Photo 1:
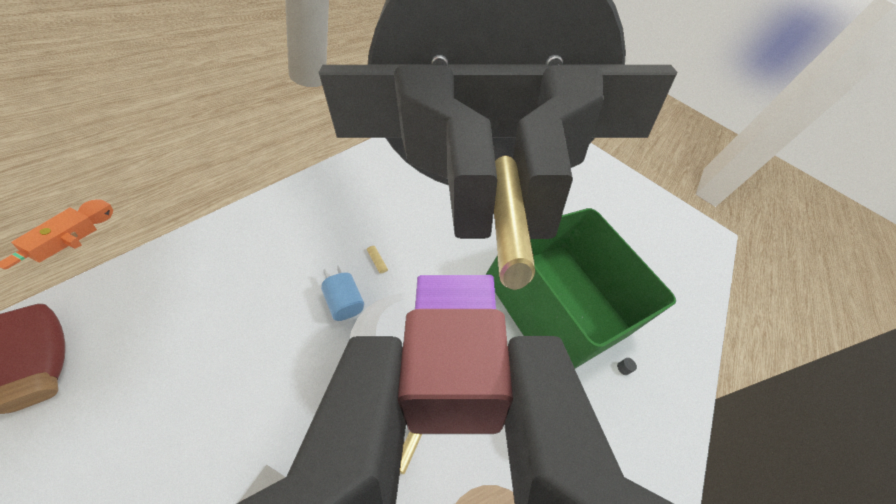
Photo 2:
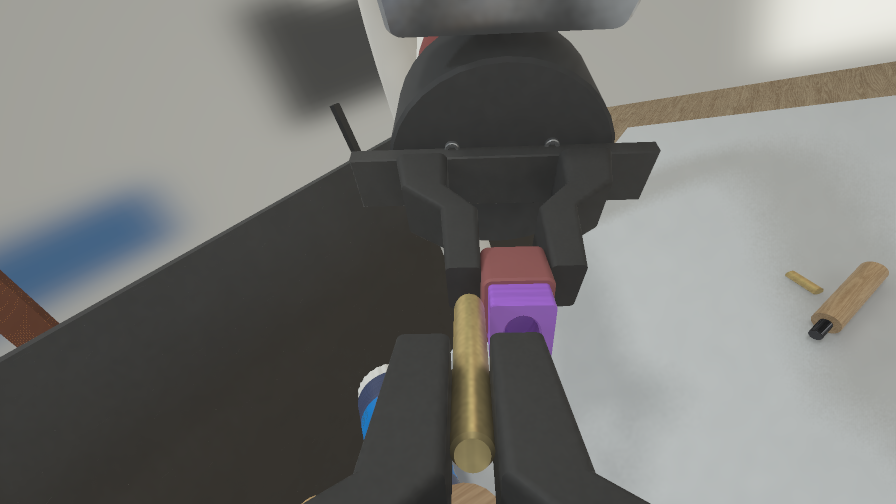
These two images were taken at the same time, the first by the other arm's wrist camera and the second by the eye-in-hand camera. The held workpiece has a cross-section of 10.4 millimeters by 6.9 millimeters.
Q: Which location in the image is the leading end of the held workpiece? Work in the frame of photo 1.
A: (517, 276)
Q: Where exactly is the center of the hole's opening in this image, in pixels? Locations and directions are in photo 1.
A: (455, 300)
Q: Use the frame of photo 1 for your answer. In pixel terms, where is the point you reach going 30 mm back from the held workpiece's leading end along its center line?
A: (504, 179)
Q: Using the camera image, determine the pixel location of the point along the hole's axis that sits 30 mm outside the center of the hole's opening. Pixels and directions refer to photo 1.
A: (455, 204)
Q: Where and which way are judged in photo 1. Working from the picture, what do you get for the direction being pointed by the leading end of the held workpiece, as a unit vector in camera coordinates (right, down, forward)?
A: [0.00, 0.76, -0.66]
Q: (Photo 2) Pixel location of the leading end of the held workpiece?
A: (469, 310)
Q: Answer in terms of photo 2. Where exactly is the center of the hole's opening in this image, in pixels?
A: (521, 336)
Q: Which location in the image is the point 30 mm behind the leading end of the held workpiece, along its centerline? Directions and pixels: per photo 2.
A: (472, 435)
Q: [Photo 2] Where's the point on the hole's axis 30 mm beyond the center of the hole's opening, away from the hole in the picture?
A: (546, 464)
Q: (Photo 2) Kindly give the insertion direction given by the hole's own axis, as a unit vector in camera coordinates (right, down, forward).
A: [0.02, -0.50, 0.87]
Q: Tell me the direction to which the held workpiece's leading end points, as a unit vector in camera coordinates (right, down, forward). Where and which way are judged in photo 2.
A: [0.02, -0.50, 0.87]
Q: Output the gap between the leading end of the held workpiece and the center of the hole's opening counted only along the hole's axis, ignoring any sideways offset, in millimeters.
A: 0.2 mm
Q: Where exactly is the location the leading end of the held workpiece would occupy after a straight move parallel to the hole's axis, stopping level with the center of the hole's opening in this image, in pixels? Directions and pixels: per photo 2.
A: (469, 309)
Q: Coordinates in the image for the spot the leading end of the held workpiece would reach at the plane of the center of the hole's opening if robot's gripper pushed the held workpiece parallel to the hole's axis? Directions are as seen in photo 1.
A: (517, 277)
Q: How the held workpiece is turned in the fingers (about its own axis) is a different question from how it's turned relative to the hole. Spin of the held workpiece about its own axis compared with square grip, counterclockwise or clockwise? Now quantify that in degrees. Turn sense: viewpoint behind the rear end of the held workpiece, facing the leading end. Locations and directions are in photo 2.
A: 0°
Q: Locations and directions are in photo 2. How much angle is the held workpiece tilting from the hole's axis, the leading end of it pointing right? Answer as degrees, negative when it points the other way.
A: 0
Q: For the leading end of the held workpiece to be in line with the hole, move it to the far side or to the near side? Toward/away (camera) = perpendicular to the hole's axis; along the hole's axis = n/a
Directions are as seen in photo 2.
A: Far side
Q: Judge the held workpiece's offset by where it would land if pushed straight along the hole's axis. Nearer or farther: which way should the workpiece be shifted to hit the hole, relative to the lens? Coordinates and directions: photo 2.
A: Farther
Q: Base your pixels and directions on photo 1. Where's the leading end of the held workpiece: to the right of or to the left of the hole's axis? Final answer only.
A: Right
